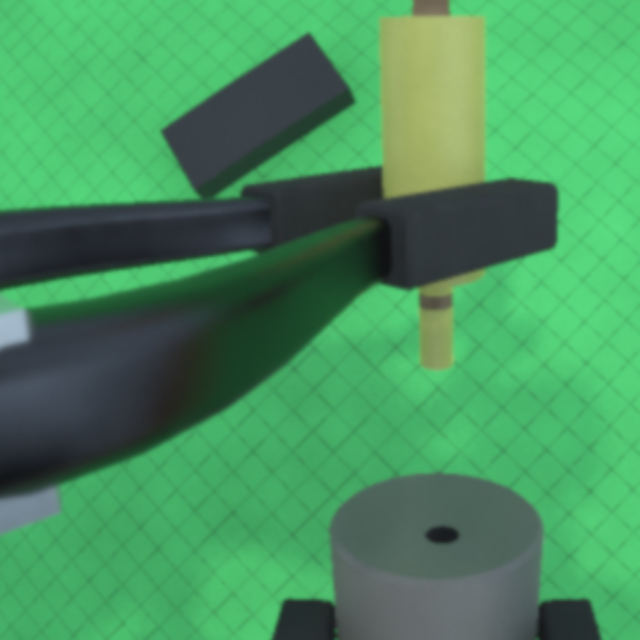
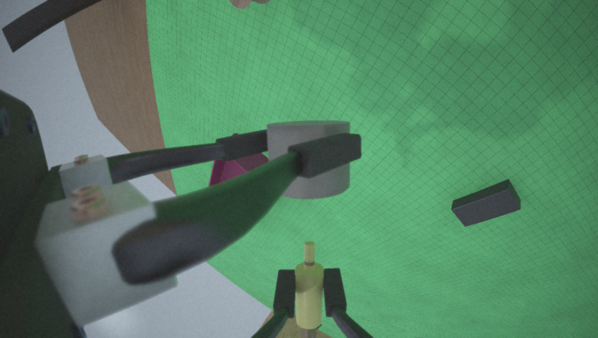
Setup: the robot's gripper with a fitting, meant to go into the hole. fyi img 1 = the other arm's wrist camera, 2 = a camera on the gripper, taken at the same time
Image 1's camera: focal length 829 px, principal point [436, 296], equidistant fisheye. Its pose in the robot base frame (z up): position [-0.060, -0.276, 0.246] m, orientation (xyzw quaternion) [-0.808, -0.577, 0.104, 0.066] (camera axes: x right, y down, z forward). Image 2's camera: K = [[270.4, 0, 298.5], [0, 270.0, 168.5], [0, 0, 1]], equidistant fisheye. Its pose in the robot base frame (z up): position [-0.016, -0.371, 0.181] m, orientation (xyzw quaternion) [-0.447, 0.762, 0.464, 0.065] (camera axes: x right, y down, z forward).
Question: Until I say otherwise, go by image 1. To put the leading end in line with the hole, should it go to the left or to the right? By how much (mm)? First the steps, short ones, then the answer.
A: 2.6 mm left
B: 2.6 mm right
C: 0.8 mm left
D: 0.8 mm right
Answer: Leading end at [436, 363], hole at [442, 534]
Gap along the axis ≈ 25.6 mm
Pushed straight in, it lands at [437, 524]
Its miss has a component of 5.2 px to the left
Scale that way ≈ 6.84 px/mm
Offset = 5.2 / 6.84 = 0.8 mm
Answer: D
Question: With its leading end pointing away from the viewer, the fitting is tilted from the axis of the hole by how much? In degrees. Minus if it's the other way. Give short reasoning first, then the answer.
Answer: If it were straight, the fitting would be seen about 69° from end-on
It's seen about 67° from end-on
Its rear end leans 69 - 67 = 2° toward the viewer, so its leading end points away from the viewer
Answer: 2
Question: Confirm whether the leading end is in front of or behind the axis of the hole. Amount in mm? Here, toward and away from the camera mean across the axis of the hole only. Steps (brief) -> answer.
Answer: Image 1: leading end at [436, 363], hole at [442, 534]
Image 2: leading end at [309, 243], hole at [301, 188]
Let g be the gap along the axis, d the offset away from image 1's camera, and s the offset to the right in image 1
s ≈ -0.8 mm
In image 1 it looks 23.1 mm out along the axis: 0.84 g + 0.54 d = 23.1
In image 2 it looks 23.9 mm out along the axis: 0.95 g - 0.22 d - 0.2 s = 23.9
Solving: g = 25.7 mm, d = 2.9 mm
Answer: Behind, 2.9 mm
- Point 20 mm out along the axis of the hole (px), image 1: [442, 409]
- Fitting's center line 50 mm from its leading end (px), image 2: [309, 326]
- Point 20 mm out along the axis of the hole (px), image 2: [303, 233]
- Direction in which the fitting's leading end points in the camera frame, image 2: [-0.01, -0.98, -0.19]
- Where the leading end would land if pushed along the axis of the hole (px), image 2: [308, 187]
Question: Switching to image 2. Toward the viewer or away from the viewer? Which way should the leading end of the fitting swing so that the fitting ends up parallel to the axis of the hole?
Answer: Toward
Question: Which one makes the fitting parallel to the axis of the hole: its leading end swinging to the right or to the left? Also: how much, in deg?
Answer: Left, 1°
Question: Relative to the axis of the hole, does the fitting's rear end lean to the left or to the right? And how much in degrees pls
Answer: Left, 1°
